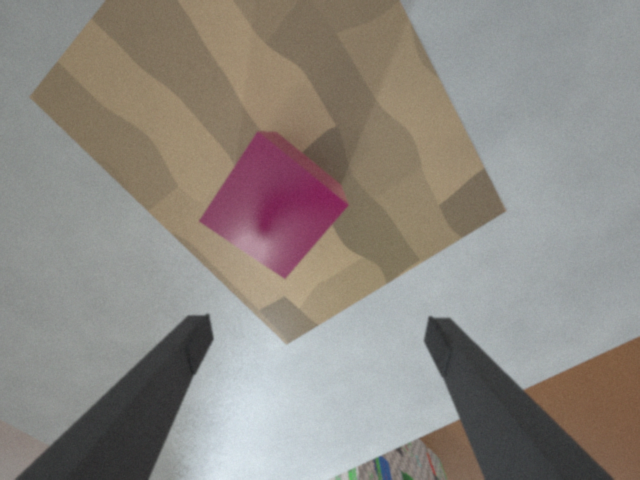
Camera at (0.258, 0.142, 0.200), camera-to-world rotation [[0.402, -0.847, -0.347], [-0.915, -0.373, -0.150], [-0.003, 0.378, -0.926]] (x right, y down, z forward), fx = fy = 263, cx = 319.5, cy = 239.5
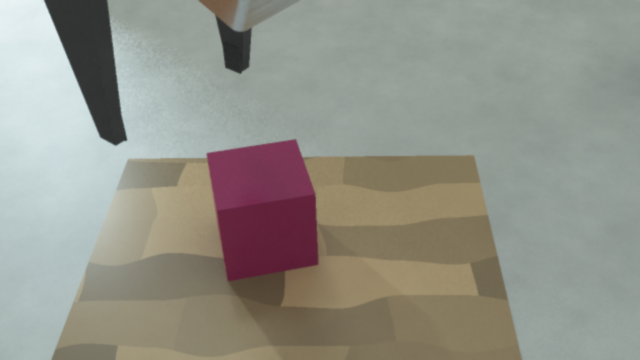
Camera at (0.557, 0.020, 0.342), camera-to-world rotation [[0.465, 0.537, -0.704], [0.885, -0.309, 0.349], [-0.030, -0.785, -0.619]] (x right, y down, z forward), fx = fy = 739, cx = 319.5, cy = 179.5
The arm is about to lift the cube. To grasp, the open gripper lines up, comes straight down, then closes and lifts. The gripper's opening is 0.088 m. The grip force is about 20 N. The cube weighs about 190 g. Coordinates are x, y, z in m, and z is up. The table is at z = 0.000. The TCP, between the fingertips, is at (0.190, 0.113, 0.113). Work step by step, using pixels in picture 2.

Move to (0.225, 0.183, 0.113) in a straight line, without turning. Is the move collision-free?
Path of the gripper's tip: (179, 101) to (314, 97)
Height above the table: 0.113 m to 0.113 m
Nothing is in the way.
Answer: Yes.
